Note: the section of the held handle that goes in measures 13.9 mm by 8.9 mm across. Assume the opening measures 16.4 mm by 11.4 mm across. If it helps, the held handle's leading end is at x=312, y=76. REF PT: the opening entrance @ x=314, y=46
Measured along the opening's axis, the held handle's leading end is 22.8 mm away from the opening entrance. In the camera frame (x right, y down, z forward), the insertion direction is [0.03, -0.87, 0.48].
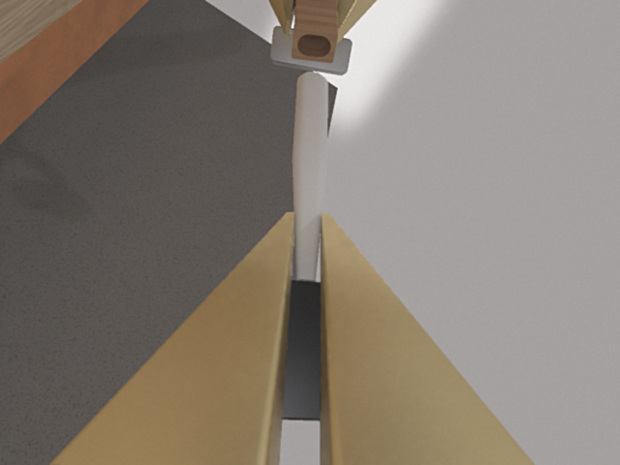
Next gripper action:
It's lined up and straight, so push it straight in.
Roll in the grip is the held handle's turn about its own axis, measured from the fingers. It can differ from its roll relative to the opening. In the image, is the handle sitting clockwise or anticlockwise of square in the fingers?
clockwise
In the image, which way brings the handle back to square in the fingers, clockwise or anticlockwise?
anticlockwise
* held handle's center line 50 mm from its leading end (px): x=309, y=162
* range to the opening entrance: 19.8 cm
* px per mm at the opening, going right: 2.1
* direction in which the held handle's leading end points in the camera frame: [0.03, -0.88, 0.48]
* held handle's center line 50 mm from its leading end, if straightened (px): x=309, y=162
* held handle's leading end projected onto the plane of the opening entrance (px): x=313, y=45
